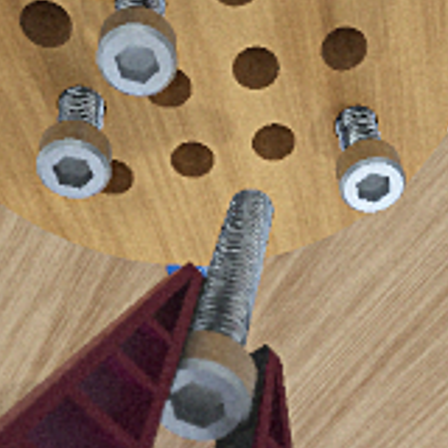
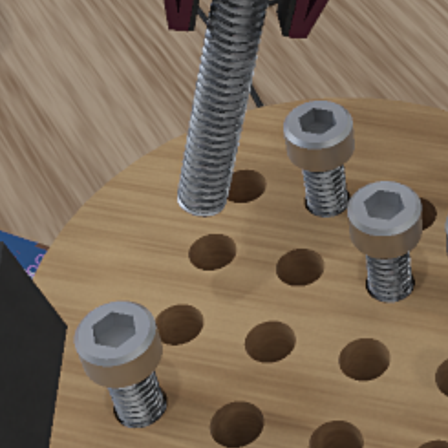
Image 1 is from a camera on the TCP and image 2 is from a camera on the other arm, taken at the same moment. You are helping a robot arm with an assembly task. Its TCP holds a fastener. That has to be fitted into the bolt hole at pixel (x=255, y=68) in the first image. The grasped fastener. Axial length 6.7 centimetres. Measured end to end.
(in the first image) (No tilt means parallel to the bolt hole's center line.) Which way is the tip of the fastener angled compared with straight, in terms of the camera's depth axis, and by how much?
Away from the camera, 14°

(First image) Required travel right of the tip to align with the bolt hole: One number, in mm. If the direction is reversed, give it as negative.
+5

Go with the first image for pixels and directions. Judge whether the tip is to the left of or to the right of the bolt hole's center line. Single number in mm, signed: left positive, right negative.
+5

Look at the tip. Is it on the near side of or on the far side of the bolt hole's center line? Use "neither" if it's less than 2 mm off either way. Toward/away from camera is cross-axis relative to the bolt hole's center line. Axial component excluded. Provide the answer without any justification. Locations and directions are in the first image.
far side

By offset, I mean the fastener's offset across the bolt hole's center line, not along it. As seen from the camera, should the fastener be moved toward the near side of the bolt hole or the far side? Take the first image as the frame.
near

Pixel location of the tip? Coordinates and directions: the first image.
(251, 208)

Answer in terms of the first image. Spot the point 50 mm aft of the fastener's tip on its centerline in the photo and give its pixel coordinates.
(215, 339)

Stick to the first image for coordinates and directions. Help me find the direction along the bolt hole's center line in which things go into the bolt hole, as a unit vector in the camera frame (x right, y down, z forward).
[-0.12, -0.71, 0.69]

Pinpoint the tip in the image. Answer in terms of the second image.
(201, 200)

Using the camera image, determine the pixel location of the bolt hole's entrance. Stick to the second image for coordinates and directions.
(270, 341)

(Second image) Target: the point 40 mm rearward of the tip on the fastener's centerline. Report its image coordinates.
(231, 44)

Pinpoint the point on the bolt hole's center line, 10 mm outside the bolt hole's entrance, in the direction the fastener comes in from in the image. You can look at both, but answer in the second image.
(264, 313)

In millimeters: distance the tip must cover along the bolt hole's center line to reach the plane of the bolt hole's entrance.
35 mm

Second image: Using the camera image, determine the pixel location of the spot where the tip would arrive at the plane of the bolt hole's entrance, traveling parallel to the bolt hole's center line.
(226, 309)

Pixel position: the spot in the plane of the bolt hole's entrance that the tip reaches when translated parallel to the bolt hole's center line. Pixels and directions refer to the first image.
(241, 118)

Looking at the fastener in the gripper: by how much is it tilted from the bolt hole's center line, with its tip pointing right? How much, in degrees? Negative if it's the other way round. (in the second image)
-17

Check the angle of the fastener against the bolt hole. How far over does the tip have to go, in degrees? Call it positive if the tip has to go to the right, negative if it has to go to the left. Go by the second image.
+17°

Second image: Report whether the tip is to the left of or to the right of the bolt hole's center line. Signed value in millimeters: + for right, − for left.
-8

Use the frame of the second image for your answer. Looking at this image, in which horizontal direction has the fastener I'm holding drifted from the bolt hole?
To the left.
